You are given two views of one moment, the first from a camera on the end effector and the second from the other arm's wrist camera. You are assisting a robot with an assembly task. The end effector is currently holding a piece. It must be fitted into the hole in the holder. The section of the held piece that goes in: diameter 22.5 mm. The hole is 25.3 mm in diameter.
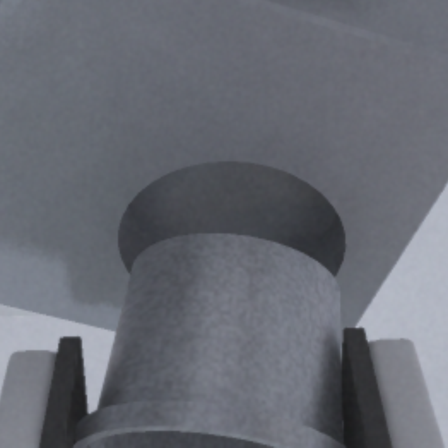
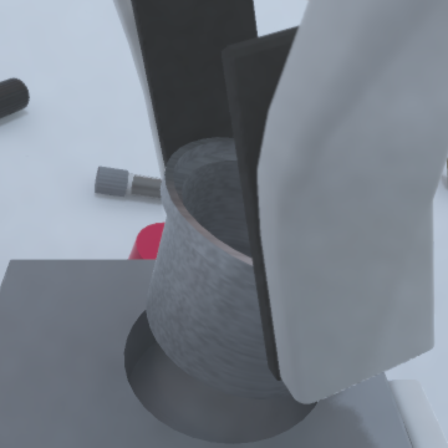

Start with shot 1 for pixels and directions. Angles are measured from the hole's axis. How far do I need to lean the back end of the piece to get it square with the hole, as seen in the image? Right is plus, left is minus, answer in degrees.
5°
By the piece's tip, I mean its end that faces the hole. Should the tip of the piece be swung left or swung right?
It should be swung left.
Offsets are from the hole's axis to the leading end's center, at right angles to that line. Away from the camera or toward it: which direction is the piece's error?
Away from the camera.
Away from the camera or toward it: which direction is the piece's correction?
Toward the camera.
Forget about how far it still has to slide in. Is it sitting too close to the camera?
No
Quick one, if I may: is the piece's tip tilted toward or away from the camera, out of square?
Toward
